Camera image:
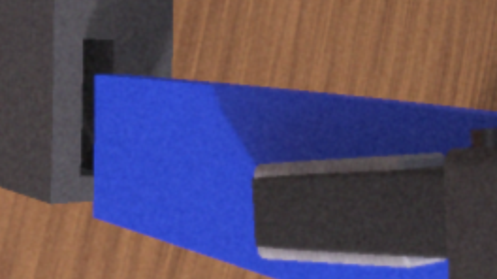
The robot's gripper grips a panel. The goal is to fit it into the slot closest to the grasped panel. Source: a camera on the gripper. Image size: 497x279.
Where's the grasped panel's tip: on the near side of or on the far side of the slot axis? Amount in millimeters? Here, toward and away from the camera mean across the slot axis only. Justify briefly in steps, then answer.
Tip at (109, 145), slot at (97, 107)
Gap along the axis ≈ 9.7 mm
Pushed straight in, it lands at (82, 140)
Its miss has a component of 9.2 px to the near side
Scale that way ≈ 4.32 px/mm
Offset = 9.2 / 4.32 = 2.1 mm
So: Near side, 2.1 mm
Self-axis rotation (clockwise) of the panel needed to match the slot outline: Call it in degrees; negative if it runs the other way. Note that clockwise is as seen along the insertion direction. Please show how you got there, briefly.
Across its tip, its midline runs from (107, 215) to (109, 74)
Matched to the slot, that would run from (106, 215) to (111, 74)
So it's rolled about 1° counterclockwise
So: 1
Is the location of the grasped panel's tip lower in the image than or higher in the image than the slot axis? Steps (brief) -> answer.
Tip at (109, 145), slot at (97, 107)
Gap along the axis ≈ 9.7 mm
Pushed straight in, it lands at (82, 140)
Its miss has a component of 34.6 px toward the bottom of the picture
Scale that way ≈ 5.11 px/mm
Offset = 34.6 / 5.11 = 6.8 mm
So: Lower
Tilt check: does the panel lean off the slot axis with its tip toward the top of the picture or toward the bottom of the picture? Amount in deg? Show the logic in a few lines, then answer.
Tip at (109, 145)
30 mm back along its center line: (208, 166)
If it were straight, that would be at (208, 166)
The difference has a component of 0.0 px toward the top of the picture
At about 6.26 px/mm, that's 0.0 / 6.26 = 0.0 mm
Its tail end leans asin(0.0 / 30) = 0° that way
So: 0°
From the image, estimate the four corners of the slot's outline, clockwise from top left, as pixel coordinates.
(83, 38), (113, 39), (110, 175), (80, 176)
